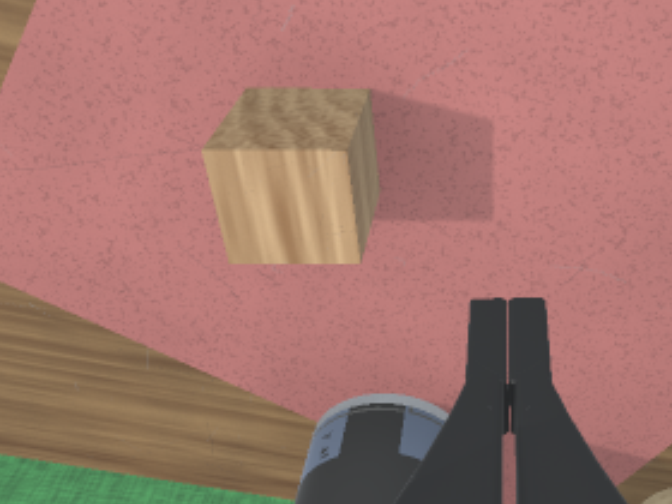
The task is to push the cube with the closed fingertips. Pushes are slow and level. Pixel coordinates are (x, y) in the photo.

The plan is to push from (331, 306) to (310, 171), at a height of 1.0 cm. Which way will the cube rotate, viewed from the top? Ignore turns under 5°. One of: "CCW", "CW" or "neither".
neither
